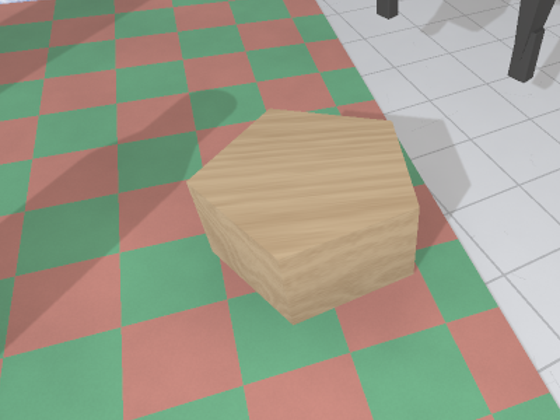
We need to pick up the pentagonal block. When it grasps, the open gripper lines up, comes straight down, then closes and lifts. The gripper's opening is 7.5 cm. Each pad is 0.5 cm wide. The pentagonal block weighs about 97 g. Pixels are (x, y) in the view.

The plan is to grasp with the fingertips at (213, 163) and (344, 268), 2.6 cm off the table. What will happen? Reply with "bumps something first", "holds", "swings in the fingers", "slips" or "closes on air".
holds
